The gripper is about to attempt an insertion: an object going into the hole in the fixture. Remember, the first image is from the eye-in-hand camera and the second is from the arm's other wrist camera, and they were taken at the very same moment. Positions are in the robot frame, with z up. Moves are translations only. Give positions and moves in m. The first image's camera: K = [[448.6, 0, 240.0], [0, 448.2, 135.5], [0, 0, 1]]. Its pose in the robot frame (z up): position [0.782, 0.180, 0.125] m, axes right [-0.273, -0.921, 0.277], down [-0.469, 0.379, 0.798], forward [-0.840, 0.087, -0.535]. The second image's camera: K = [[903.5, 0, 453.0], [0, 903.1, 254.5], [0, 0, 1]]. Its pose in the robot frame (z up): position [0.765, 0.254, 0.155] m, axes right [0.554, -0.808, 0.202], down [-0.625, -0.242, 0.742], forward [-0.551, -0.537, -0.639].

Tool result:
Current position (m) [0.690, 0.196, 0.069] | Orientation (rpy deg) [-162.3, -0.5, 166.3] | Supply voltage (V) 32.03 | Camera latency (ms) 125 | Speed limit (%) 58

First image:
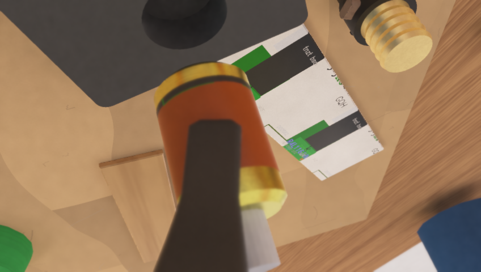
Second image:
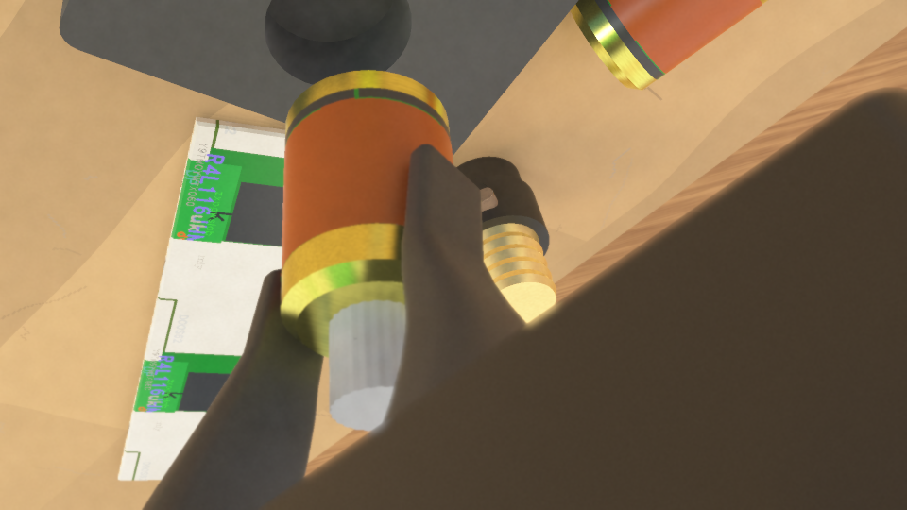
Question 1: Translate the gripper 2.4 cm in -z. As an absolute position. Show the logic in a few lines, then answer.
Now at [0.690, 0.196, 0.069]
Move by [0.000, 0.000, -0.024]
x: 0.690 + 0.000 = 0.690
y: 0.196 + 0.000 = 0.196
z: 0.069 - 0.024 = 0.045
Answer: [0.690, 0.196, 0.045]

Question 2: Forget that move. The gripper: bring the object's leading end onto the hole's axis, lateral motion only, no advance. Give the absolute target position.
[0.686, 0.195, 0.069]
